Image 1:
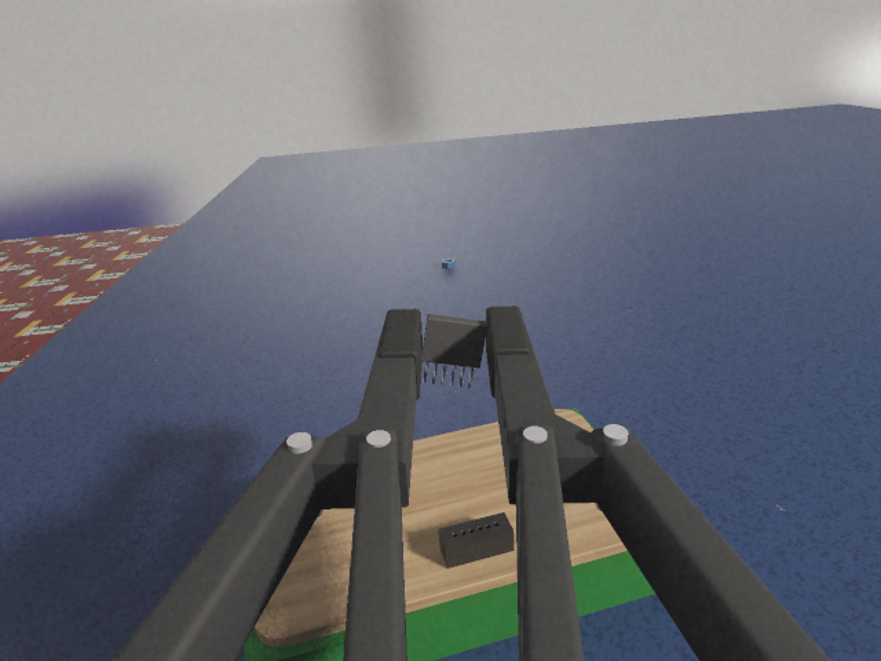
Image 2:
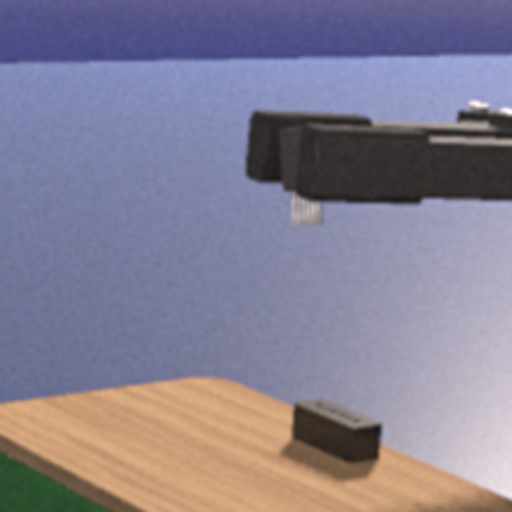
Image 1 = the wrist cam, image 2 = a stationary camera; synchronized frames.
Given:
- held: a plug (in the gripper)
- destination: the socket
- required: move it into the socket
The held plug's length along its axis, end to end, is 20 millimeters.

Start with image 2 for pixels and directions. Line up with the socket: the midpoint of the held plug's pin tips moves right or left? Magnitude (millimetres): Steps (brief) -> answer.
Bottom at [307, 225], socket at [337, 412]
Gap along the axis ≈ 42.0 mm
Pushed straight in, it lands at [292, 422]
Its miss has a component of 44.3 px left
Scale that way ≈ 4.71 px/mm
Offset = 44.3 / 4.71 = 9.4 mm
So: Right, 9.4 mm
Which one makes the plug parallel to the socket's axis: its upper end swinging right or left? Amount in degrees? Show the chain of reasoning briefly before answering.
Bottom at [307, 225]
10 mm back along its center line: [305, 176]
If it were straight, that would be at [311, 176]
The difference has a component of 6.6 px left
At about 4.93 px/mm, that's 6.6 / 4.93 = 1.3 mm
Its upper end leans asin(1.3 / 10) = 7° that way, so its bottom points right
So: Right, 7°
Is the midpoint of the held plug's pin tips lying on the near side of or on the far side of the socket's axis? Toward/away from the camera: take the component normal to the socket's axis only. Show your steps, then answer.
Image 2: bottom at [307, 225], socket at [337, 412]
Image 1: bottom at [447, 384], socket at [475, 529]
Let g be the gap along the axis, d the offset away from image 2's camera, and s the offset to the right in image 2
s ≈ -9.4 mm
In image 2 it looks 37.6 mm out along the axis: 0.96 g + 0.28 d = 37.6
In image 1 it looks -5.0 mm across the axis (right is positive): 0.91 d - 0.42 s = -5.0
Solving: g = 42.0 mm, d = -9.8 mm
So: Near side
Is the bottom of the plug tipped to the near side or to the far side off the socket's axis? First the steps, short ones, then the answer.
If it were straight, the plug would be seen about 79° from end-on
It's seen about 89° from end-on
Its upper end leans 89 - 79 = 10° to the far side, so its bottom points to the near side
So: Near side
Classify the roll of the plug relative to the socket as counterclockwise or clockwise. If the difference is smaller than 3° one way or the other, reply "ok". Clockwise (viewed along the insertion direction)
Clockwise
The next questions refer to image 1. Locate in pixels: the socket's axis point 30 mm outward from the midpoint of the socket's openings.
[469, 445]
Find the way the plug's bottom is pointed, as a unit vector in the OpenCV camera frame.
[-0.14, 0.91, 0.39]
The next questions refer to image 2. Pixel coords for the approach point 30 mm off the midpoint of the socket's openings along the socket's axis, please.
[349, 275]
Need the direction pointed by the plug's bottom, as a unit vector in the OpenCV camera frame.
[0.08, 0.98, 0.16]
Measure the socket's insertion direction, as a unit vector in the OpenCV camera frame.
[-0.03, 0.94, 0.35]
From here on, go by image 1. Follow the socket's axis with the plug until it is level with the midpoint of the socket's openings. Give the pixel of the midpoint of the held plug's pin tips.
[457, 501]
